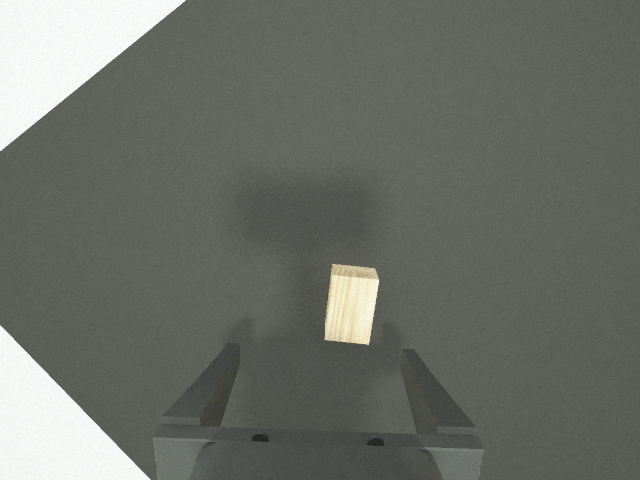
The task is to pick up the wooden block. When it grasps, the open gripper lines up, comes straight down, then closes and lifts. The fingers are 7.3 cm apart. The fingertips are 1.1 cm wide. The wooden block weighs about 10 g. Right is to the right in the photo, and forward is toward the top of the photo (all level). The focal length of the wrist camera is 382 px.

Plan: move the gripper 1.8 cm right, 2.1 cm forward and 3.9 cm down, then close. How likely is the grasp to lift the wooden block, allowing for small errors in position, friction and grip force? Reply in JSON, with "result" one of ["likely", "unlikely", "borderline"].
{"result": "borderline"}
